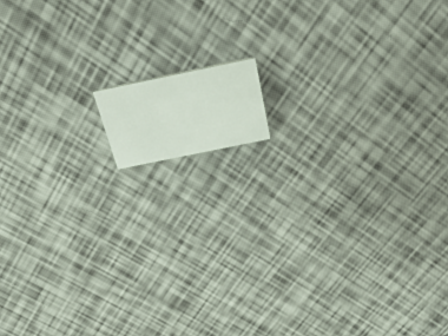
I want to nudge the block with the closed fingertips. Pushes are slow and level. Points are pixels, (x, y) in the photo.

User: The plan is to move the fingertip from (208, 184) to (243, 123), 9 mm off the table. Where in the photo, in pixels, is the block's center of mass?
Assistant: (187, 112)

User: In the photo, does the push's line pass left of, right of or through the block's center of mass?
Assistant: Right of it

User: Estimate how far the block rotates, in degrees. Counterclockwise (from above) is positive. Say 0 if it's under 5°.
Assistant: 25
